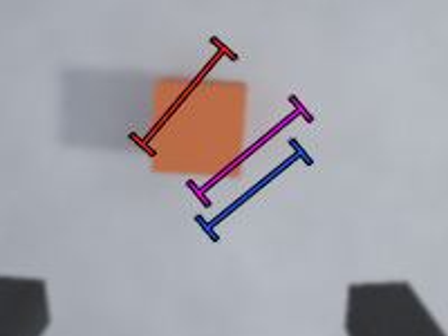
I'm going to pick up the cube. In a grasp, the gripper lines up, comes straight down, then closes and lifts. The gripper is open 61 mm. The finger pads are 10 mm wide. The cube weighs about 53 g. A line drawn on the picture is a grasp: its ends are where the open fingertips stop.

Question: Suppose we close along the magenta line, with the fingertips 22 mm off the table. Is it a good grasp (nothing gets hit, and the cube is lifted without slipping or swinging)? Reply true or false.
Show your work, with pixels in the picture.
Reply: Open fingertips: [198, 193] and [301, 108]
Way in: clear.
The fingers overlap it by 16 mm from their tips.
They meet a corner or a slope.
That's too steep for friction to hold.
Answer: false
